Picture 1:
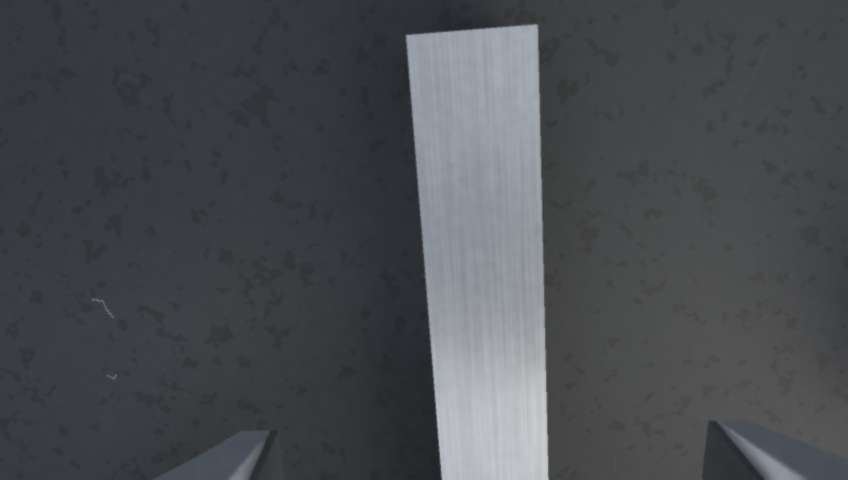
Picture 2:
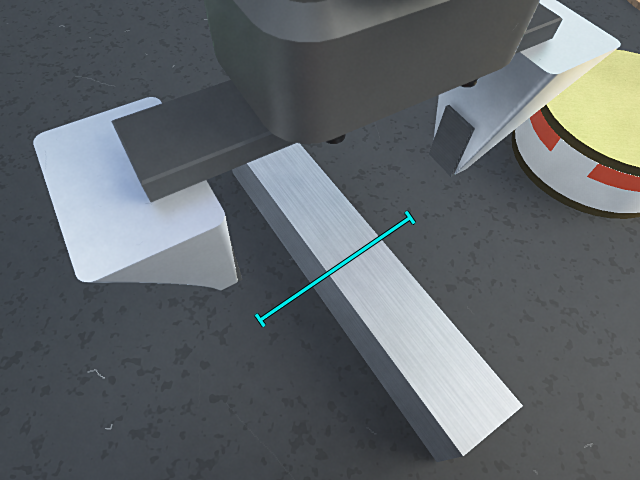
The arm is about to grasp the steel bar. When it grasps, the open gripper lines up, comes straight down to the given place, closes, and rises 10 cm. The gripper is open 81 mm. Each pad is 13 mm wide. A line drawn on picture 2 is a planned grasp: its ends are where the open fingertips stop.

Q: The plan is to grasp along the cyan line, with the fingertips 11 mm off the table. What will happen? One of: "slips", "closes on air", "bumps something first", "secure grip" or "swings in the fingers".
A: secure grip
